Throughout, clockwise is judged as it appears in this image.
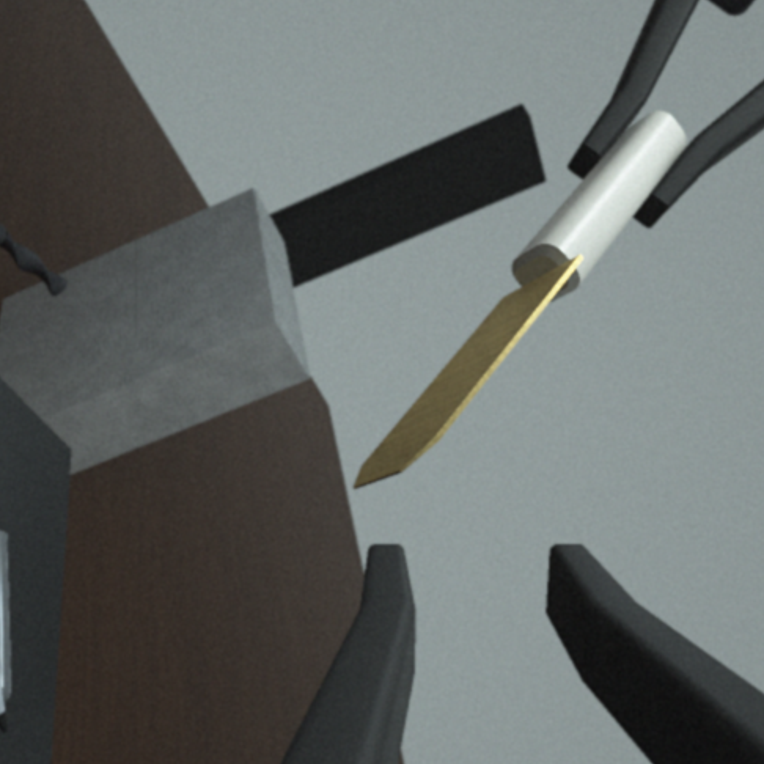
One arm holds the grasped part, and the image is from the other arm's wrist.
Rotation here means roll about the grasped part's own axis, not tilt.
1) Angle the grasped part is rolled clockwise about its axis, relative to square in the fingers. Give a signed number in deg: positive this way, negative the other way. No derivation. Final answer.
+18
